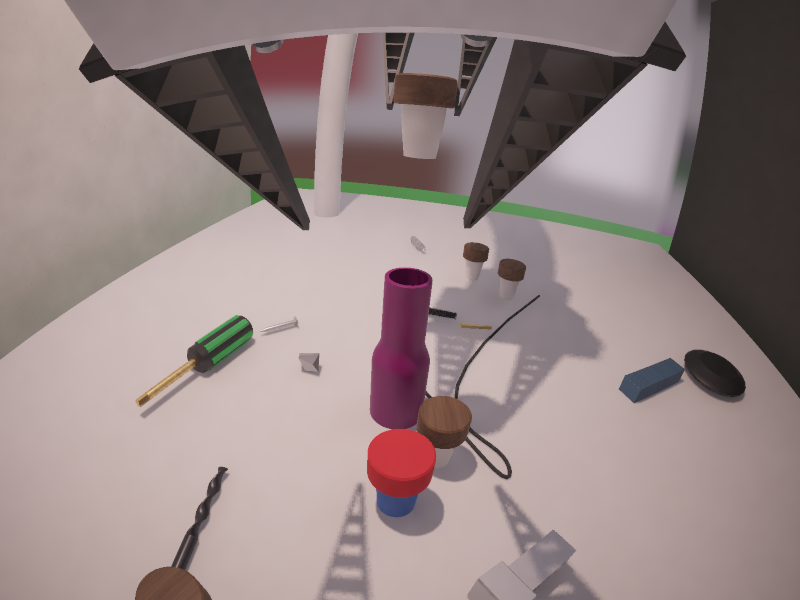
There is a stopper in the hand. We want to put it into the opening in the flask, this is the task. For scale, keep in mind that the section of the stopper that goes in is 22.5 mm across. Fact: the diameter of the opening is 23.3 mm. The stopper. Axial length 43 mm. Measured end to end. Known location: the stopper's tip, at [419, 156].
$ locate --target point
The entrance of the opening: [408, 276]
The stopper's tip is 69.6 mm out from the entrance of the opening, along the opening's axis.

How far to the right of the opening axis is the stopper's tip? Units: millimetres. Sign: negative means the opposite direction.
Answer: 0
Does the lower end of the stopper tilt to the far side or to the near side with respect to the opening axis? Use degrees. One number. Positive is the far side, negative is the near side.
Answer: 0
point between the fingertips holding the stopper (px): [422, 109]
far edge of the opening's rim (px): [409, 268]
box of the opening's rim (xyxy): [388, 268, 428, 285]
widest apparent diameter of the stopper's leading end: 32 px
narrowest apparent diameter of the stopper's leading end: 4 px
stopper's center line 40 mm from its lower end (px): [426, 81]
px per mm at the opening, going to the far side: 0.7
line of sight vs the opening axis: 65°
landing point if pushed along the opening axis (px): [408, 276]
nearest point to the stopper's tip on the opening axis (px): [419, 156]
